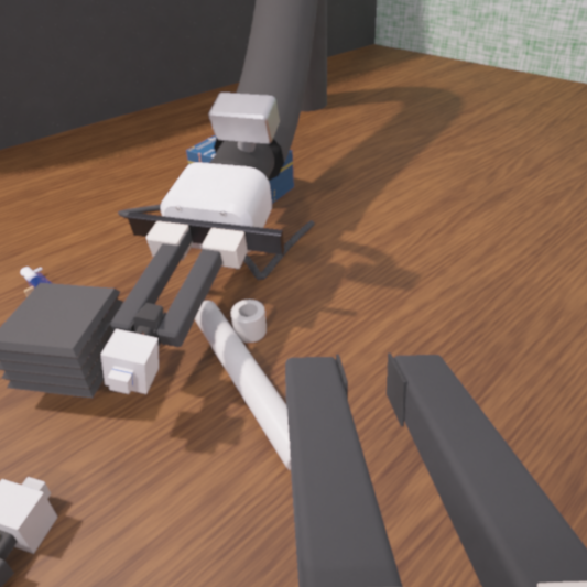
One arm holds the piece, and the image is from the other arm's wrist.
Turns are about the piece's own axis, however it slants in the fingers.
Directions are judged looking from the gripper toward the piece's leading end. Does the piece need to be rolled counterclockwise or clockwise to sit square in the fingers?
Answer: clockwise
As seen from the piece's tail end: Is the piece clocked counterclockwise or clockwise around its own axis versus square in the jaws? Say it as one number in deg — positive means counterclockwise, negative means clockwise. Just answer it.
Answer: 10
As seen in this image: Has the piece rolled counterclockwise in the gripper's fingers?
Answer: no
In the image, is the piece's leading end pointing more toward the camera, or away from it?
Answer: toward
